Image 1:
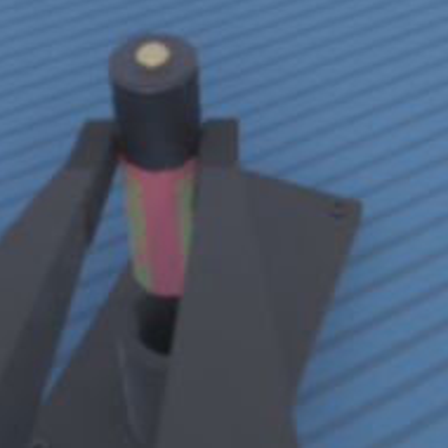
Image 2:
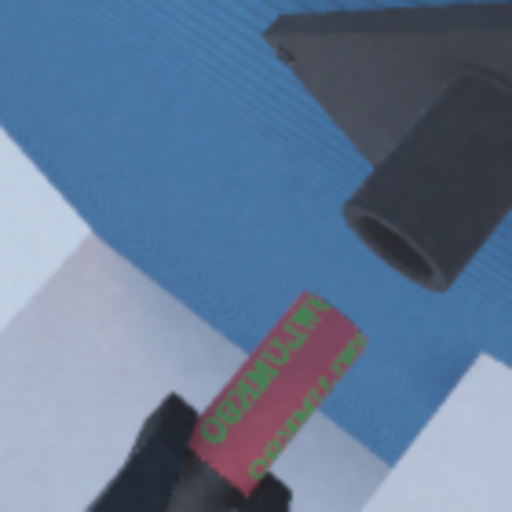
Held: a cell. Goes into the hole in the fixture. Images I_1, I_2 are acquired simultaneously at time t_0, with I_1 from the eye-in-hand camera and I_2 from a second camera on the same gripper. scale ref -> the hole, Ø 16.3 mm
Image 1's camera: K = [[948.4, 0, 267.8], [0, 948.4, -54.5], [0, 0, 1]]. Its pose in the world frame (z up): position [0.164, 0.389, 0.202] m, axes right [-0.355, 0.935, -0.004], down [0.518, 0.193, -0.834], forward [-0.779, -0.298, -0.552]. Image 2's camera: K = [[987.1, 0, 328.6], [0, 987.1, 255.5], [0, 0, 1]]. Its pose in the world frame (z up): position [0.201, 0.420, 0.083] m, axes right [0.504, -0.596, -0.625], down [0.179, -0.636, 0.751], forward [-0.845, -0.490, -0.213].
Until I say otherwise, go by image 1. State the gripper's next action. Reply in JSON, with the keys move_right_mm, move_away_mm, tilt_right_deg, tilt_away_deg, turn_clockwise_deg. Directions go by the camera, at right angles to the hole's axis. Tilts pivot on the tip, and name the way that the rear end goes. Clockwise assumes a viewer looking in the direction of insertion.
{"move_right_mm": -0.3, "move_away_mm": -0.1, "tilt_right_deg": 0, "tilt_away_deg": 0, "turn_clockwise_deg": 0}
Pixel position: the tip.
[171, 263]
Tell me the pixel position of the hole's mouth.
[174, 315]
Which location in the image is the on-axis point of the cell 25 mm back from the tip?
[163, 170]
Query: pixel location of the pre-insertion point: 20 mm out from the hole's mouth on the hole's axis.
[168, 248]
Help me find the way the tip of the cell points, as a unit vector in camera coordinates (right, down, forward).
[0.00, 0.83, 0.55]
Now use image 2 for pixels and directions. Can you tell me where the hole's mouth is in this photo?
[394, 249]
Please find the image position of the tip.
[336, 317]
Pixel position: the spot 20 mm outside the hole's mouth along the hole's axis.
[321, 338]
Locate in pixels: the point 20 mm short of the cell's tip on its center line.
[260, 409]
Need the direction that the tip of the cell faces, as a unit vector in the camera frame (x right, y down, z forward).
[0.62, -0.75, 0.21]
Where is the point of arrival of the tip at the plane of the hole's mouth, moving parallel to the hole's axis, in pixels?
[392, 248]
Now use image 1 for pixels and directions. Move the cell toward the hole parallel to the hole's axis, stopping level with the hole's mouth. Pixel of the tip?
[176, 315]
